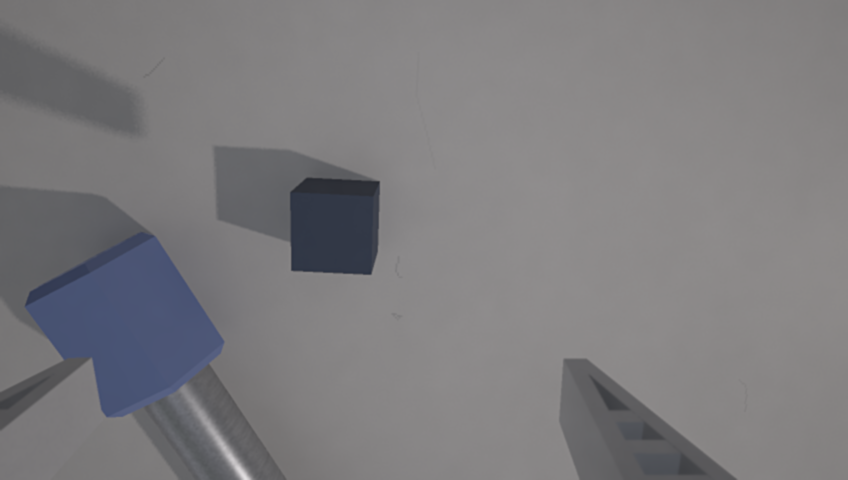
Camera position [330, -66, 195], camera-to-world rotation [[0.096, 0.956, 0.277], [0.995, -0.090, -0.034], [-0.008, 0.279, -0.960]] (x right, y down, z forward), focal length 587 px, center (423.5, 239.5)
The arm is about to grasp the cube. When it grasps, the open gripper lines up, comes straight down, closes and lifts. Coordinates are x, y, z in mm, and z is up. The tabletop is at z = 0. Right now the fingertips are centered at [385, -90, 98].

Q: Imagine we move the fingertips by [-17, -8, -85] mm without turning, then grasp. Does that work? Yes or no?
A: Yes

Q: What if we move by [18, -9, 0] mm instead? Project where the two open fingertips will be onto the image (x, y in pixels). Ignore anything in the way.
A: [74, 476] and [515, 477]

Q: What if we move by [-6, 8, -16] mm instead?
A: [169, 319] and [582, 319]

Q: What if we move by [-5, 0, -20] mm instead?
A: [141, 320] and [540, 321]
